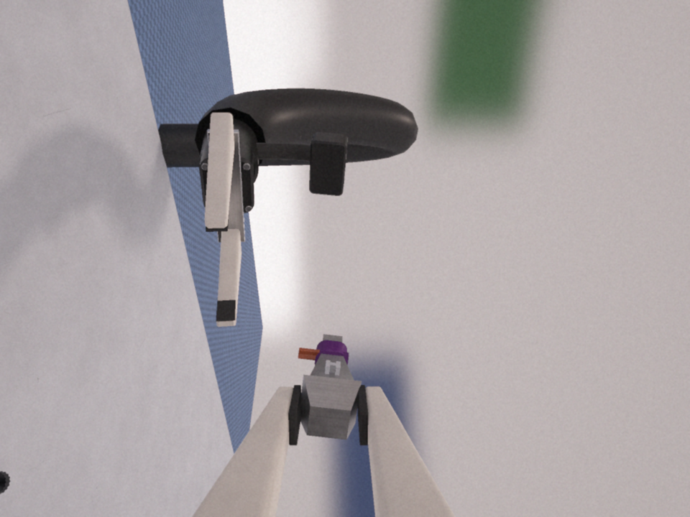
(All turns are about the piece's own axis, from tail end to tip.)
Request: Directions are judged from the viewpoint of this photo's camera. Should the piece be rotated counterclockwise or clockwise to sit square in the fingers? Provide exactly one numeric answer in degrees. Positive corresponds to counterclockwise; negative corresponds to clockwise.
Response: +7
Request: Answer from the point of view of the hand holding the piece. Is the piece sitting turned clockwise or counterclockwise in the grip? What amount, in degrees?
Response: clockwise, 7 degrees
